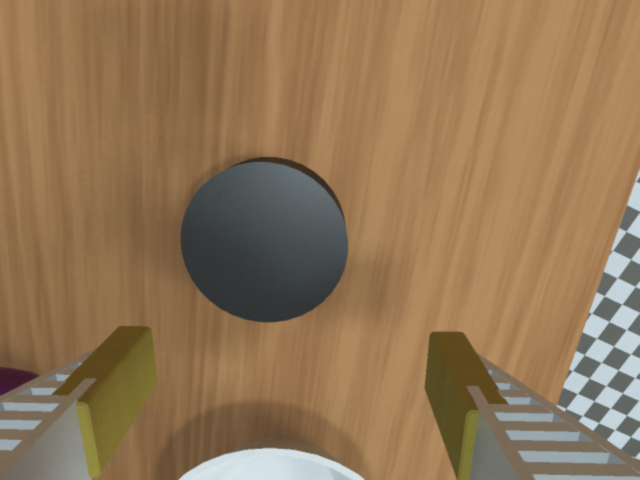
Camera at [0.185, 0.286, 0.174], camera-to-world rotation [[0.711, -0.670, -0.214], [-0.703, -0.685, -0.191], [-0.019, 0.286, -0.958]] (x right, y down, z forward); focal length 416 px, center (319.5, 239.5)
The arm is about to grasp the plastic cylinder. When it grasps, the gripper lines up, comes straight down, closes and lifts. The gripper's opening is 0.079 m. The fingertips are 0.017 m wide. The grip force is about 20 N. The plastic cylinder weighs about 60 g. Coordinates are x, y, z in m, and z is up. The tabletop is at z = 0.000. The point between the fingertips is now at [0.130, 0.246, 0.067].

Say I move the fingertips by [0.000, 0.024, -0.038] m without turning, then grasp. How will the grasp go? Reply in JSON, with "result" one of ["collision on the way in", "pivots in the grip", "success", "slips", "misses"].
{"result": "misses"}
